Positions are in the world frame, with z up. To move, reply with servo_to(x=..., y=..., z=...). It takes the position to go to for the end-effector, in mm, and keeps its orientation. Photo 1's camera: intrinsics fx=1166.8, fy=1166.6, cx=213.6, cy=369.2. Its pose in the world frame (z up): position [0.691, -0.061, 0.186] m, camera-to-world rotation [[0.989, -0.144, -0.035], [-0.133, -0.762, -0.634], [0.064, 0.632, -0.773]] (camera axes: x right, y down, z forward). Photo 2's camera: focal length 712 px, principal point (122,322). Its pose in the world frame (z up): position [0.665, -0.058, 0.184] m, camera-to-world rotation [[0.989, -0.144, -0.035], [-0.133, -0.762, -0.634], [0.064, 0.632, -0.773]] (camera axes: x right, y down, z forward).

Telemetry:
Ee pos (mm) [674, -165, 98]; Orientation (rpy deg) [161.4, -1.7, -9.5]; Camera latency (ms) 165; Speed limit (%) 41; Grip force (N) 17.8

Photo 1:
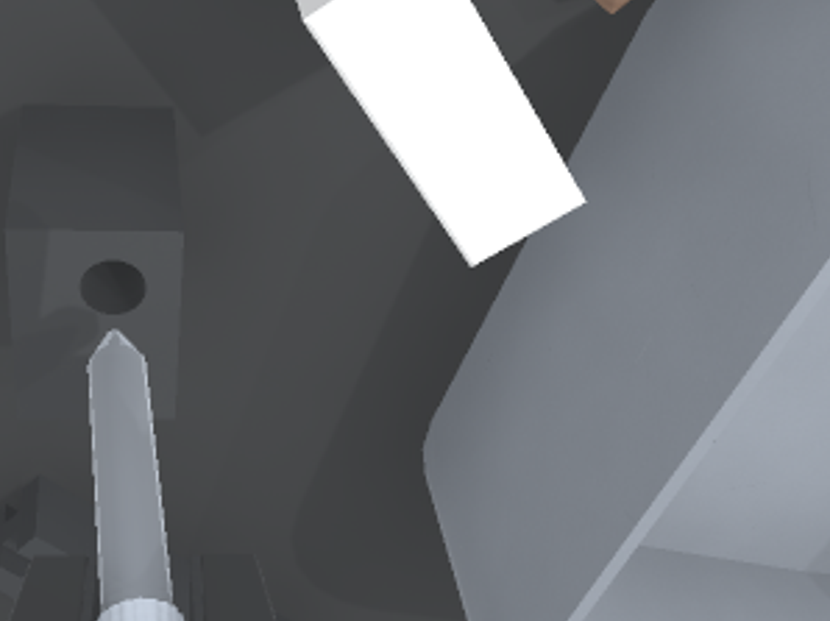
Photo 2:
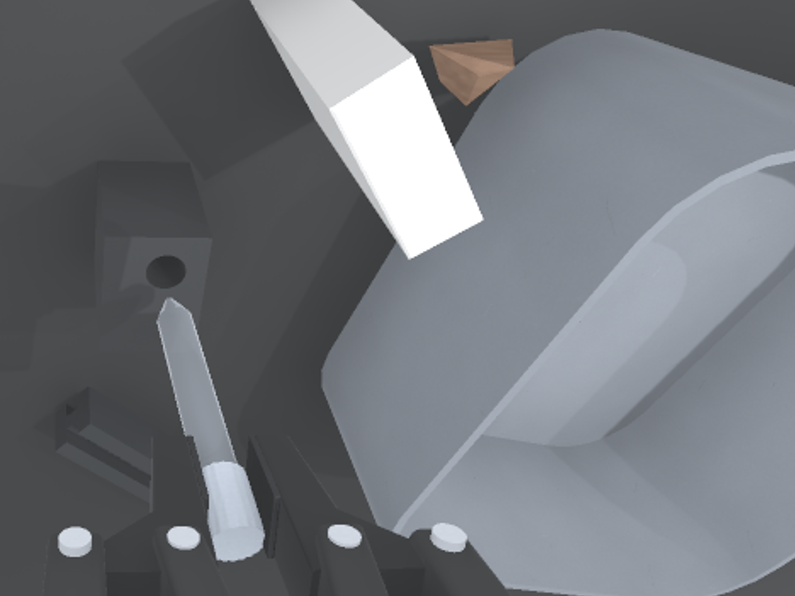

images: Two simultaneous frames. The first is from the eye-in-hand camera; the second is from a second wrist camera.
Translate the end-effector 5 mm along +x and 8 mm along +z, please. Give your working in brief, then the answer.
Now at [674, -165, 98]
Move by [5, 0, 8]
x: 674 + 5 = 679
y: -165 + 0 = -165
z: 98 + 8 = 106
So: servo_to(x=679, y=-165, z=106)
